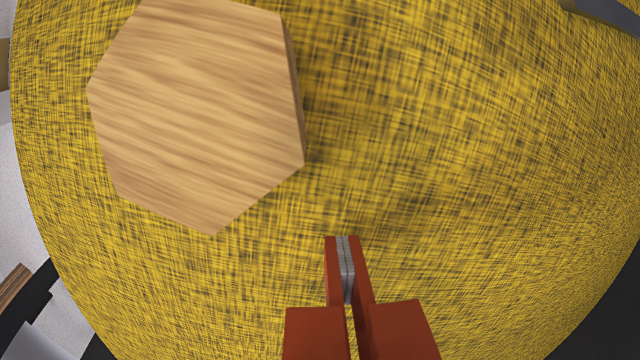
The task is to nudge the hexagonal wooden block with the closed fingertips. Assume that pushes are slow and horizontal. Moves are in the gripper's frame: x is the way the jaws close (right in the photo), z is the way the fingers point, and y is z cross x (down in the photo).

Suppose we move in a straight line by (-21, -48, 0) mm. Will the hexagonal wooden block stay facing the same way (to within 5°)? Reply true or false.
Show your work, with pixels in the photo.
The push goes from (340, 252) to (276, 123).
In the photo, it goes mostly up.
The center of mass is at (197, 108). Projected to the push's height, it's at (204, 106).
The push's line passes right of the center of mass.
Pushing up, right of the center of mass, turns it counterclockwise.
Answer: false
